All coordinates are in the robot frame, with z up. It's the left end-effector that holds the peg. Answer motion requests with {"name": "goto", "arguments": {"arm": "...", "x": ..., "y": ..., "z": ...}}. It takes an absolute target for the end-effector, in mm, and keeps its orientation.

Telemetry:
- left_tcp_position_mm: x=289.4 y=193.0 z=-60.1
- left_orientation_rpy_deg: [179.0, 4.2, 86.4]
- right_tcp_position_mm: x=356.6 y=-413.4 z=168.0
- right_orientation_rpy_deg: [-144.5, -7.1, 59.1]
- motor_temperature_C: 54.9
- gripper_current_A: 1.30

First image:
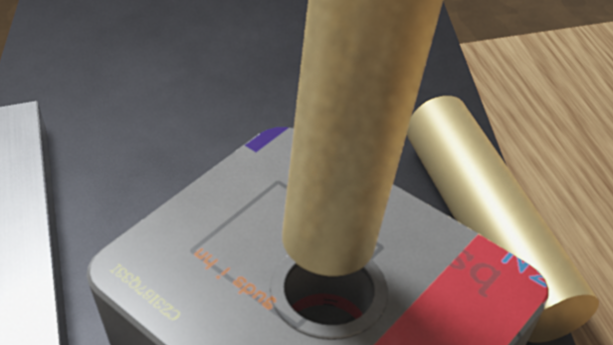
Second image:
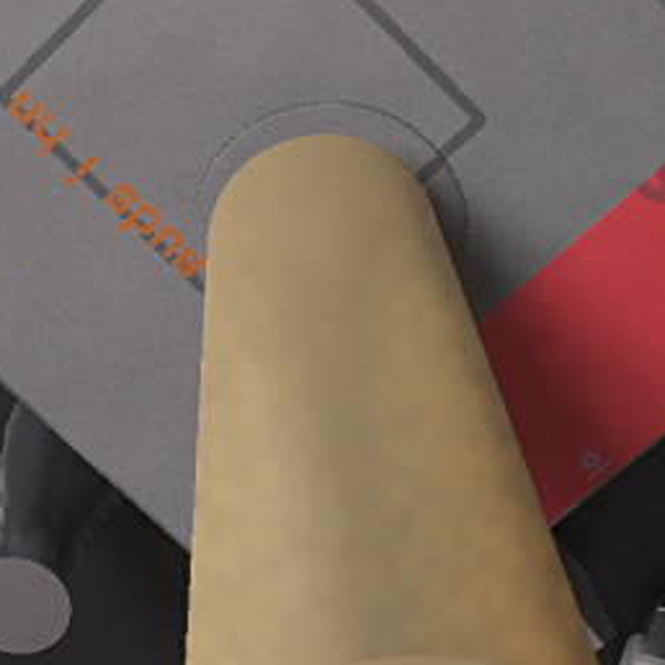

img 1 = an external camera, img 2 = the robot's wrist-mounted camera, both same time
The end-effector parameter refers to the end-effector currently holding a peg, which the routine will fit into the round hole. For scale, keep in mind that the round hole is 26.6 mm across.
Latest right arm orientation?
[-144.5, -7.1, 59.1]
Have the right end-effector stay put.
{"name": "goto", "arguments": {"arm": "right", "x": 356.6, "y": -413.4, "z": 168.0}}
